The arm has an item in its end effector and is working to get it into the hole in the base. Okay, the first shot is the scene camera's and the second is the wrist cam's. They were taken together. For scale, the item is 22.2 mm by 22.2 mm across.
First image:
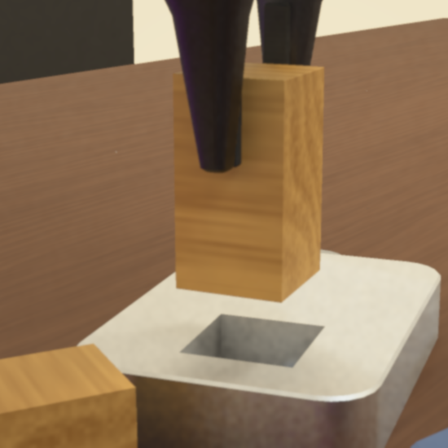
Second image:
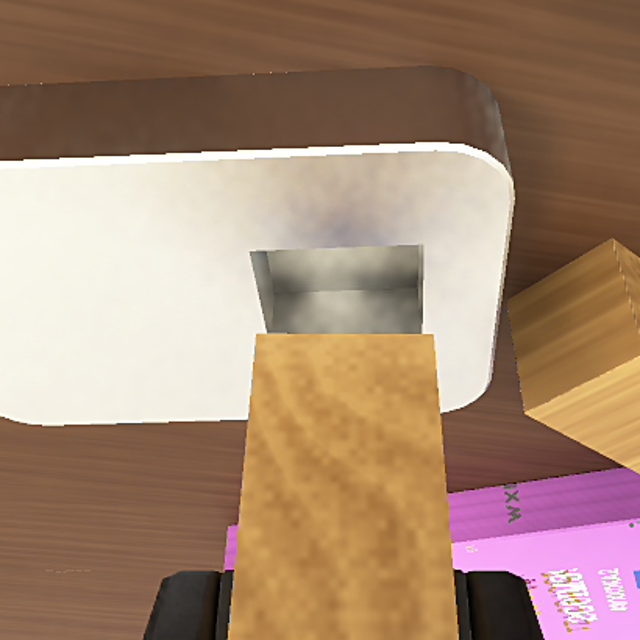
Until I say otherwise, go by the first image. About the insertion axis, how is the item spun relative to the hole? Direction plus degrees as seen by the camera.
CW 3°
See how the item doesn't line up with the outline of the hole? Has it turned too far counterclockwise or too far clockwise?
clockwise
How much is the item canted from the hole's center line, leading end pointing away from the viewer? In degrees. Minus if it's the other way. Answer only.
0
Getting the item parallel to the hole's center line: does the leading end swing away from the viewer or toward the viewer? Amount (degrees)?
0°
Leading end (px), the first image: [250, 279]
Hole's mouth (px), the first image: [254, 339]
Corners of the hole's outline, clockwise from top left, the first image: [178, 352], [221, 313], [325, 326], [292, 367]
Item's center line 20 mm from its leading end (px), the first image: [250, 182]
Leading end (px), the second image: [344, 381]
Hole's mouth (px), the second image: [341, 301]
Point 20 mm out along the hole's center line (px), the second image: [341, 425]
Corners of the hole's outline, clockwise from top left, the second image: [249, 251], [424, 244], [422, 344], [270, 349]
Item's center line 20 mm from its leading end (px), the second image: [344, 527]
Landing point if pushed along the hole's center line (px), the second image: [344, 304]
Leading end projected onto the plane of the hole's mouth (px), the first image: [249, 339]
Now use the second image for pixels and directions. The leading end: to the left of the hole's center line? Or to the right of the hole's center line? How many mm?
0.5 mm right
